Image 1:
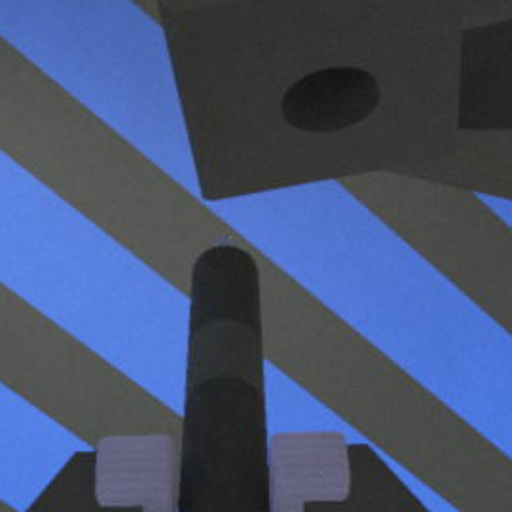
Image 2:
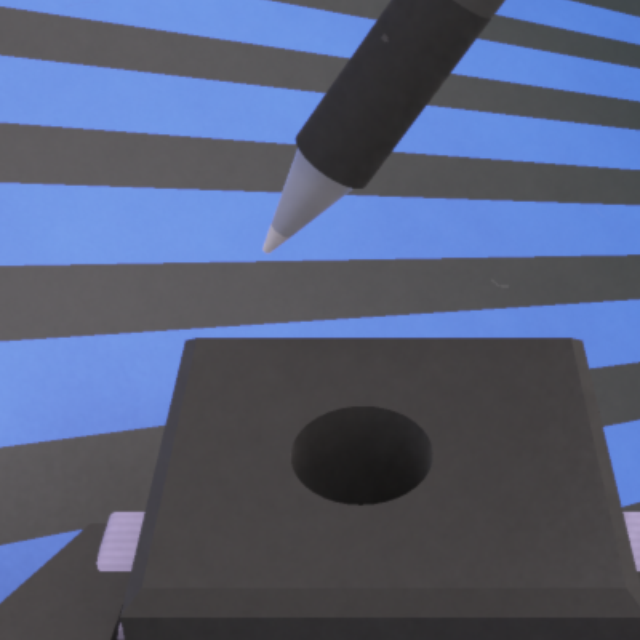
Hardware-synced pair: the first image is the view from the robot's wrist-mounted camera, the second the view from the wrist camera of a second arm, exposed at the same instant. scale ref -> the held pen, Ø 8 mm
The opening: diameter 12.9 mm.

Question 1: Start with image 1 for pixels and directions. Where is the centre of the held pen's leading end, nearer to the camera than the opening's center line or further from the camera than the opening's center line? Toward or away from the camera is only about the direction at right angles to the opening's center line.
further
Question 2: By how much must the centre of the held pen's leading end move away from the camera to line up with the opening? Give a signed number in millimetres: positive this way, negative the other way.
-9
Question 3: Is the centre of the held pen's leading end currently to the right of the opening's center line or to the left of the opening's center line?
left
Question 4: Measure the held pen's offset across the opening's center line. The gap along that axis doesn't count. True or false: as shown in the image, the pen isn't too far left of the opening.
False
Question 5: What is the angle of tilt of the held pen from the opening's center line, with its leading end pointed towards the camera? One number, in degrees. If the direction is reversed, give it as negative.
-34
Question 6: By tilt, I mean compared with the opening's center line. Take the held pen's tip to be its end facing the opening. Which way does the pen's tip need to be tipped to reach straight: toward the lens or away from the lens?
Toward the lens, by 34°.
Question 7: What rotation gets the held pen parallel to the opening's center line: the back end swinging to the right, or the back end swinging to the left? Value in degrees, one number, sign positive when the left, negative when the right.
-2
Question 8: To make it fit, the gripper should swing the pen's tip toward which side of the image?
Left
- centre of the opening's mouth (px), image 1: (331,100)
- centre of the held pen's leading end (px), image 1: (225,237)
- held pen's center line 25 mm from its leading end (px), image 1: (225,326)
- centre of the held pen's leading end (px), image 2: (266,251)
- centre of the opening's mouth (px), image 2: (361,453)
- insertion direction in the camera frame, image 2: [0.00, 0.83, 0.56]
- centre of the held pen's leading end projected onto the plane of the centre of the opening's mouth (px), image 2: (272,342)
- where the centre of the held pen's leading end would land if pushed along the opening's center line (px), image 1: (213,166)
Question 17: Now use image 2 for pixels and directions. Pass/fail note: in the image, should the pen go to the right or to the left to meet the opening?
To the right
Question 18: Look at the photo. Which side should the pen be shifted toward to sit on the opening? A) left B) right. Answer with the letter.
B
